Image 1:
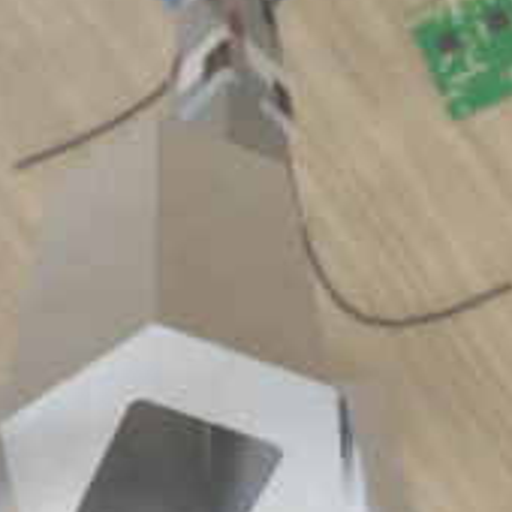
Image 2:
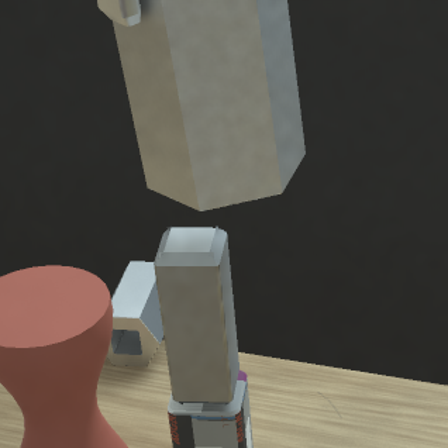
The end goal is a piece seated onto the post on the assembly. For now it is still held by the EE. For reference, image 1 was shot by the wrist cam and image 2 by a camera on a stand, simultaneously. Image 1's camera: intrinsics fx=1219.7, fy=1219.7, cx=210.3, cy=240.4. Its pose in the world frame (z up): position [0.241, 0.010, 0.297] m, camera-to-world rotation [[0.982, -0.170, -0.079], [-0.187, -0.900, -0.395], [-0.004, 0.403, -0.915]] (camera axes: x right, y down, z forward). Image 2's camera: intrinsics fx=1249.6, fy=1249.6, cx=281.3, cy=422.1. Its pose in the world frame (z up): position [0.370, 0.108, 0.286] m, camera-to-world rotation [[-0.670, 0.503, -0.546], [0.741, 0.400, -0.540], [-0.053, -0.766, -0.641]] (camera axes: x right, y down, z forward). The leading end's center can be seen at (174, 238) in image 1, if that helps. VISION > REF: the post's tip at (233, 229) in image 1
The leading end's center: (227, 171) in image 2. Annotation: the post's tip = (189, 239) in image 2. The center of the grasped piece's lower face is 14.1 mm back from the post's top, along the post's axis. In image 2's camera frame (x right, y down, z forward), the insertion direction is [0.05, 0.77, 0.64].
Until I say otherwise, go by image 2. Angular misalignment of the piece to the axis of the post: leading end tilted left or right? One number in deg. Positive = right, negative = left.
3.7

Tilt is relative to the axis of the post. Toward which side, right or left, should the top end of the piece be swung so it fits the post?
right

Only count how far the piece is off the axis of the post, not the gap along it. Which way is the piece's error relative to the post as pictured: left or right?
Right

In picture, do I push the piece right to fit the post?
No

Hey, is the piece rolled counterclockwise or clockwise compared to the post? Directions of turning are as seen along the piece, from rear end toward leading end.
counterclockwise

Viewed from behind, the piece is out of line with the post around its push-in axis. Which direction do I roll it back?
Clockwise

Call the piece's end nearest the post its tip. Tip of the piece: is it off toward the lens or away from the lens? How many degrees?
Toward the lens, 1.9°

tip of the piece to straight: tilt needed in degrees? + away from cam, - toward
+1.9°
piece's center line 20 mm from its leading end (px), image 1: (175, 333)
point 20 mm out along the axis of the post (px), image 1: (235, 302)
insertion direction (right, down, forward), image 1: [0.00, -0.40, 0.92]
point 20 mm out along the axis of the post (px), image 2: (178, 145)
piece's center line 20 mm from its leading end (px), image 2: (210, 69)
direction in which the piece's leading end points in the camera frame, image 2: [0.12, 0.78, 0.62]
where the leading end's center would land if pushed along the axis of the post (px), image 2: (233, 237)
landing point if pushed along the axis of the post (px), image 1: (177, 191)
